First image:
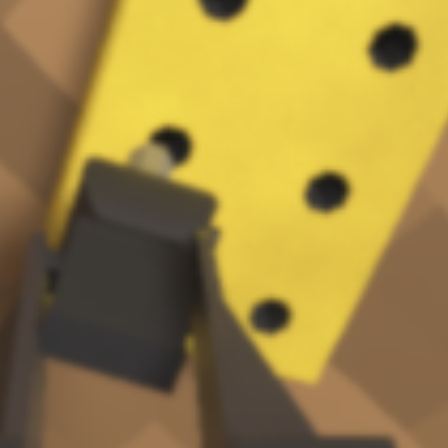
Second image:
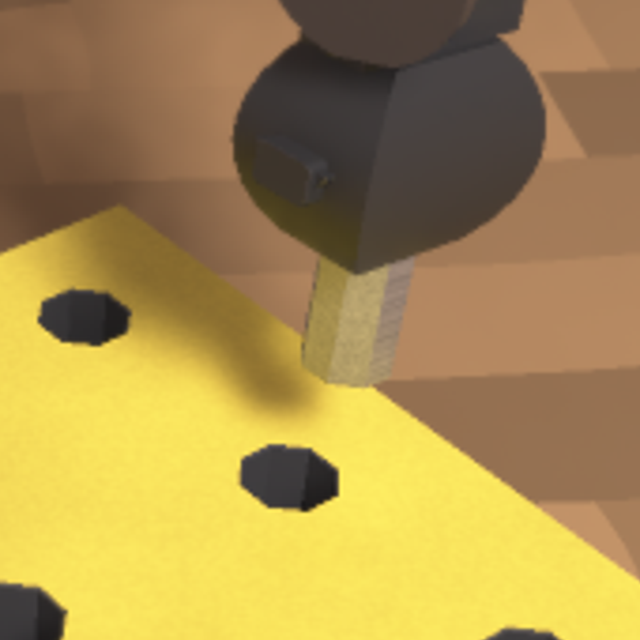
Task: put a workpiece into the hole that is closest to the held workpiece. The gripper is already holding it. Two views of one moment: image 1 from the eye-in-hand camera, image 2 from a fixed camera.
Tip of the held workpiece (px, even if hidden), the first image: (149, 164)
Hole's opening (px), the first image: (169, 148)
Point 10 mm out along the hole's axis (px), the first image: (172, 169)
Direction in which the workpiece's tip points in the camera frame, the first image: [0.12, -0.53, 0.84]
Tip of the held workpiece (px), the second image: (344, 364)
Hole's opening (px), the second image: (289, 477)
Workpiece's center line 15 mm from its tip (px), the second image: (373, 220)
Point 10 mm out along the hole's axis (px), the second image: (301, 393)
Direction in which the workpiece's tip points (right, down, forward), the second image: [-0.10, 0.85, 0.51]
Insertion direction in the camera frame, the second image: [-0.04, 0.79, 0.61]
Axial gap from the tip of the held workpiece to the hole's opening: 12 mm
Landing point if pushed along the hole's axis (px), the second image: (329, 461)
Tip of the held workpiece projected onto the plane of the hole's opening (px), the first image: (146, 138)
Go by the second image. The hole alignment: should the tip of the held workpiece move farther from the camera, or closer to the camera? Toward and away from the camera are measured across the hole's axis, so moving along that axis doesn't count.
Closer
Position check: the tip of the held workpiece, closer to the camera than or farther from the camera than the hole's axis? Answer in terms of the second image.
Farther
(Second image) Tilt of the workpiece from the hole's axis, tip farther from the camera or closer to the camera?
Closer
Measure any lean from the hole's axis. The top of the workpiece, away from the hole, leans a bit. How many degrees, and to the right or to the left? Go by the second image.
2° to the right
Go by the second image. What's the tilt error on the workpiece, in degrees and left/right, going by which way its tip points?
2° left
